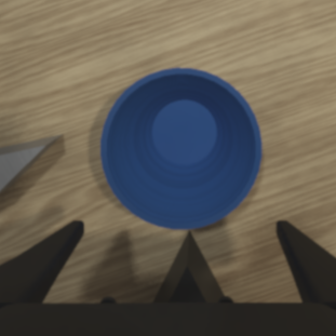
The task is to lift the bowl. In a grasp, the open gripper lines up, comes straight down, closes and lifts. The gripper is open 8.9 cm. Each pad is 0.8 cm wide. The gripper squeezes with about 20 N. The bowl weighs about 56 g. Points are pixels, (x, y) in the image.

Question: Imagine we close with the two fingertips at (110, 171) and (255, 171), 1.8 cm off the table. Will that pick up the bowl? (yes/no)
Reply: yes
